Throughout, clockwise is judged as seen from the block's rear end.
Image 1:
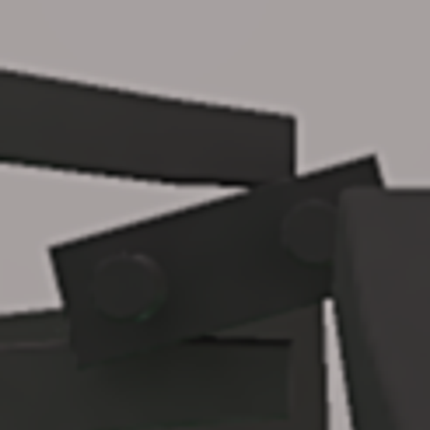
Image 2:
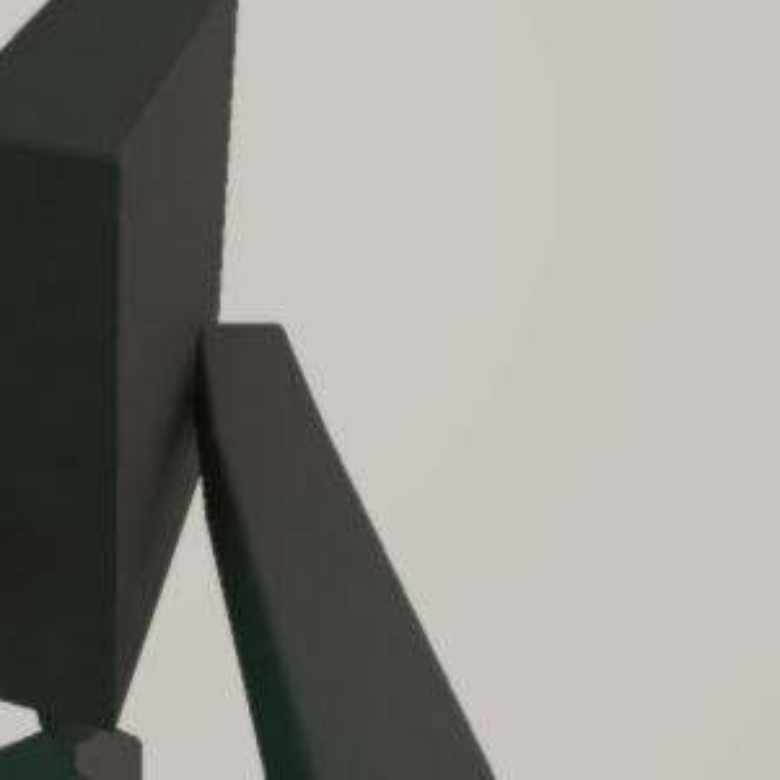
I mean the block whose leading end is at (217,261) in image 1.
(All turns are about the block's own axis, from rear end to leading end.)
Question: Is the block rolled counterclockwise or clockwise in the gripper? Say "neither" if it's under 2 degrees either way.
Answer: Clockwise
